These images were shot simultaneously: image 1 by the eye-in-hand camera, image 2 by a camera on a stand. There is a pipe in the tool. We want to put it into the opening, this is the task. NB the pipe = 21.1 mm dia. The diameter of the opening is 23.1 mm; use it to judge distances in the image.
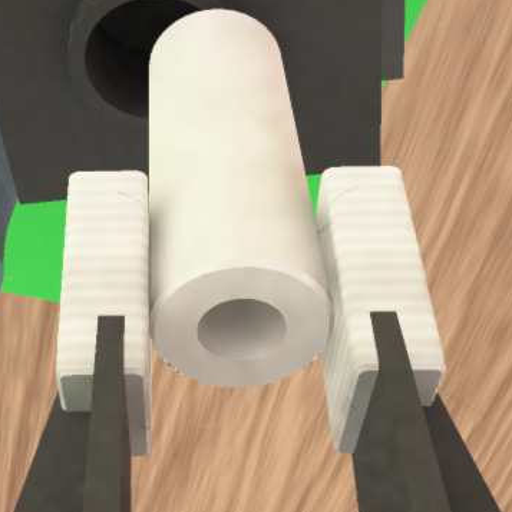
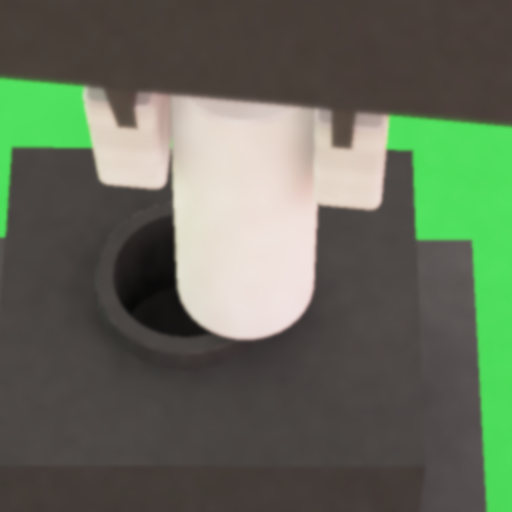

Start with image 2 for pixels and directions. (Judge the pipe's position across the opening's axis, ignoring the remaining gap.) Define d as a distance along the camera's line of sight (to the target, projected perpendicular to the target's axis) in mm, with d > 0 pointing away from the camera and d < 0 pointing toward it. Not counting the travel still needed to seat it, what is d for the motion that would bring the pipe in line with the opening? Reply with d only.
2.1
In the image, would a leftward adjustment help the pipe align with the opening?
Yes
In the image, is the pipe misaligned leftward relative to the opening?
No
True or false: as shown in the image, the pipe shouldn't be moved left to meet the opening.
False
